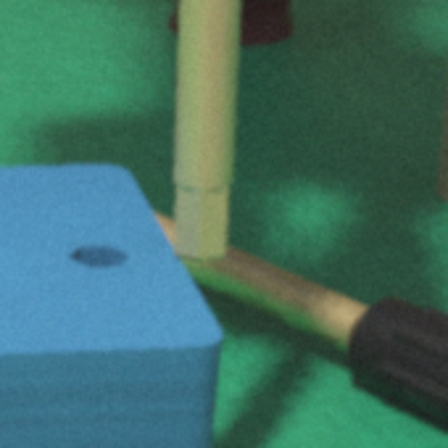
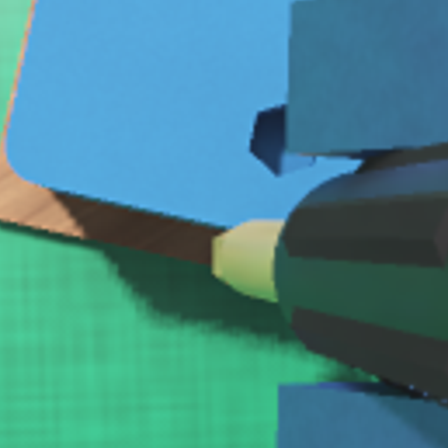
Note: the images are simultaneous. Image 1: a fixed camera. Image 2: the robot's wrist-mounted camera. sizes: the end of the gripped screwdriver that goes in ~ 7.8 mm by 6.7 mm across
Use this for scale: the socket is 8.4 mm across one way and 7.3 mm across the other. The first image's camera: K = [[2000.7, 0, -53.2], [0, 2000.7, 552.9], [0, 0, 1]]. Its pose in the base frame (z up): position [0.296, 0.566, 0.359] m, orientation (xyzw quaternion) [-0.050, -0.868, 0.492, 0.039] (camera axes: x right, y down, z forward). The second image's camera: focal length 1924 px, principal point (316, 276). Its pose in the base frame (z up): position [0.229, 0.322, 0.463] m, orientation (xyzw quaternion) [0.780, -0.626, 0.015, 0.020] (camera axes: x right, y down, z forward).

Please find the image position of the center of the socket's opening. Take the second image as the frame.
(285, 138)
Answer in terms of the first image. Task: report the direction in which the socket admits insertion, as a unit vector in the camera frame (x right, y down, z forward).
[-0.02, 0.86, 0.51]
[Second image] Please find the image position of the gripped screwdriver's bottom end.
(244, 257)
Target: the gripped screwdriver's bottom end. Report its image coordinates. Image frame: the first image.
(200, 254)
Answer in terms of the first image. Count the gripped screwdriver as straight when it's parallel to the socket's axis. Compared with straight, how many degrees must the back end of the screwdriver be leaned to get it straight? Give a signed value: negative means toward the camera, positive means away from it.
-7°
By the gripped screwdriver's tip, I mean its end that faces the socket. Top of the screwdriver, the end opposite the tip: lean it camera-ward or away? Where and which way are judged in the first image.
Camera-ward
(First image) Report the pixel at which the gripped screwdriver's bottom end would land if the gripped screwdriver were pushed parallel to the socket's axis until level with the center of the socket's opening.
(200, 257)
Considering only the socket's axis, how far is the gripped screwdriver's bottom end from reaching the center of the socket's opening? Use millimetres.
1 mm
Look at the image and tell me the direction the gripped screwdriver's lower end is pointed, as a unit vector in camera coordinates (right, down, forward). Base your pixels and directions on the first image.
[0.01, 0.91, 0.41]
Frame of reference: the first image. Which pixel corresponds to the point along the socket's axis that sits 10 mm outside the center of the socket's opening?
(104, 185)
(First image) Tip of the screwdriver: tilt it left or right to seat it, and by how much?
Left by 3°
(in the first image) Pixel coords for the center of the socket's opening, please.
(99, 256)
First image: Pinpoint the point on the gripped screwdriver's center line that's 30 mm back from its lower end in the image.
(209, 27)
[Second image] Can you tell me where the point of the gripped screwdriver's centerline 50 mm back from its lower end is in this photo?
(327, 265)
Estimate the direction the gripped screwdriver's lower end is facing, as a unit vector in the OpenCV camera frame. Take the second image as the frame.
[-0.17, -0.02, 0.98]
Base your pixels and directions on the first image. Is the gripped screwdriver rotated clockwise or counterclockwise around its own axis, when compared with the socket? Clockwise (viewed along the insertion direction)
Counterclockwise
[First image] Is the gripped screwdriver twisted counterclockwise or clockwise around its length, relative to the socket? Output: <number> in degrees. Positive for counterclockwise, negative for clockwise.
+11
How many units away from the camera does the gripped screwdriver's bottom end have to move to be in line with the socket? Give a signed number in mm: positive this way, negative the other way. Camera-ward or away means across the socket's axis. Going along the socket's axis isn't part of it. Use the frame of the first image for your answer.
-2
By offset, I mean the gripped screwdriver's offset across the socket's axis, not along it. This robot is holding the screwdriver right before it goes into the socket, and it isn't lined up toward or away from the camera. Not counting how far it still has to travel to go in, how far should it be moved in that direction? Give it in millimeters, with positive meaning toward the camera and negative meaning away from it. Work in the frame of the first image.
+2 mm
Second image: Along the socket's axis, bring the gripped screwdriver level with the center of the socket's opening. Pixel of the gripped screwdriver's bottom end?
(243, 257)
